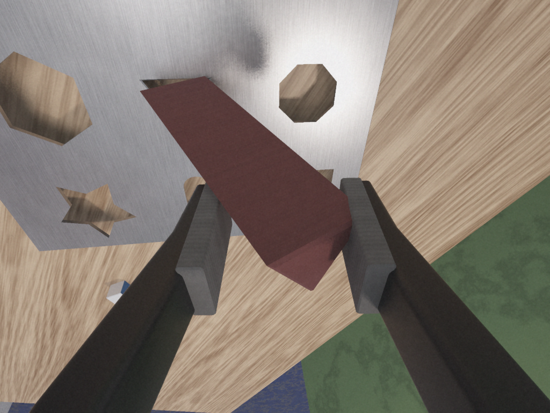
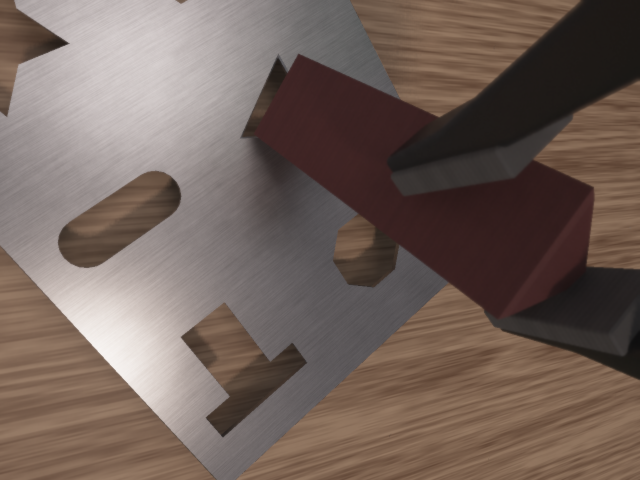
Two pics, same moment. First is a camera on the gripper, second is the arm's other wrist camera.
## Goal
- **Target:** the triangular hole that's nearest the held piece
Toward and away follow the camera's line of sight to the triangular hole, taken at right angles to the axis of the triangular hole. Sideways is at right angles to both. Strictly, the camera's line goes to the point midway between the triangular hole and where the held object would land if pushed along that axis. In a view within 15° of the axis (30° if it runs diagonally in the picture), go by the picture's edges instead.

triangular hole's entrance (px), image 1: (179, 99)
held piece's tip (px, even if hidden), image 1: (177, 100)
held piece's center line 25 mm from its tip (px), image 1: (195, 121)
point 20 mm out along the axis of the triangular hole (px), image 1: (174, 113)
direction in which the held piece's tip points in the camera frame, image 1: [-0.54, -0.60, 0.59]
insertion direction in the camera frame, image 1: [-0.12, -0.64, 0.76]
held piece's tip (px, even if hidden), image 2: (292, 105)
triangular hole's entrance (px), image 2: (282, 109)
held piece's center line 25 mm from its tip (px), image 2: (329, 127)
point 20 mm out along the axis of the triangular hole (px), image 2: (302, 102)
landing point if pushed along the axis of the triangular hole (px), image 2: (285, 107)
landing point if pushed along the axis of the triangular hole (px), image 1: (179, 96)

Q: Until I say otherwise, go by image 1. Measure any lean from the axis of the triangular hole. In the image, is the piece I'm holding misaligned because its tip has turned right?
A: No

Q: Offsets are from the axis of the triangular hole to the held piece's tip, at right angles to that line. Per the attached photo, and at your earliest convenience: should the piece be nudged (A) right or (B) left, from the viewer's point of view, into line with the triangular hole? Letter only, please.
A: A

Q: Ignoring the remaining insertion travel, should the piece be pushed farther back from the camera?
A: Yes.

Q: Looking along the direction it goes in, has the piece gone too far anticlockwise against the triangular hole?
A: Yes

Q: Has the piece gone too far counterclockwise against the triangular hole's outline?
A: Yes

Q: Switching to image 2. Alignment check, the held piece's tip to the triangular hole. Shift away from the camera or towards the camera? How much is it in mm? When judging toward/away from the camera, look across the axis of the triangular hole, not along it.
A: 1.6 mm towards

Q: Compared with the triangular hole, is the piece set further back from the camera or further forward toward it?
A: Further back
